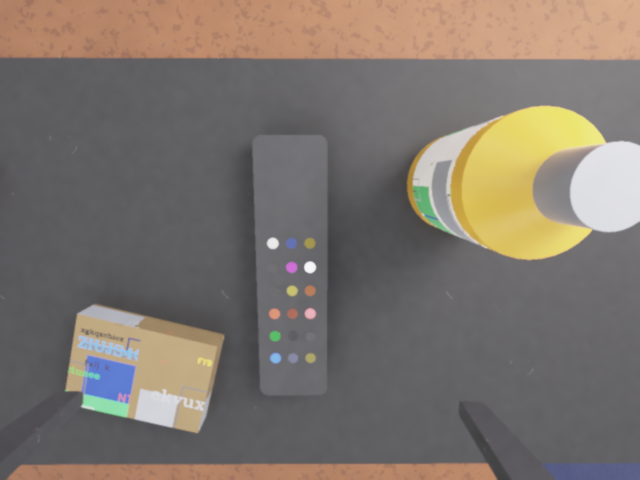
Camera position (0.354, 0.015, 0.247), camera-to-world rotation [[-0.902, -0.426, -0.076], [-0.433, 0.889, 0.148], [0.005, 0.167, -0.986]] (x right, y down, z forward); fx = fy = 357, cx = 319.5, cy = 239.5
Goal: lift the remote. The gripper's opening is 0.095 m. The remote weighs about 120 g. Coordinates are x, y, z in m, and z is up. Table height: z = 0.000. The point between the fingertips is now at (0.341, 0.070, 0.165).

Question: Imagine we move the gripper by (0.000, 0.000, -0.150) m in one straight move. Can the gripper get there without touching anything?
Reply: Yes

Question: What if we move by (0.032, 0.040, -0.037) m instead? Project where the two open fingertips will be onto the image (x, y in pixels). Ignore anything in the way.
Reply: (29, 392) and (290, 398)

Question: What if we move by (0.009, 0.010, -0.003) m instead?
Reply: (46, 408) and (406, 417)

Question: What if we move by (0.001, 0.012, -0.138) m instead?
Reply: (216, 281) and (365, 286)

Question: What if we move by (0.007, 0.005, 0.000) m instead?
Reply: (49, 400) and (424, 410)

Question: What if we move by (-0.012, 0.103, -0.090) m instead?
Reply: (149, 461) and (323, 465)

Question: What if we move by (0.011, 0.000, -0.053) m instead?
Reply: (143, 305) and (382, 312)
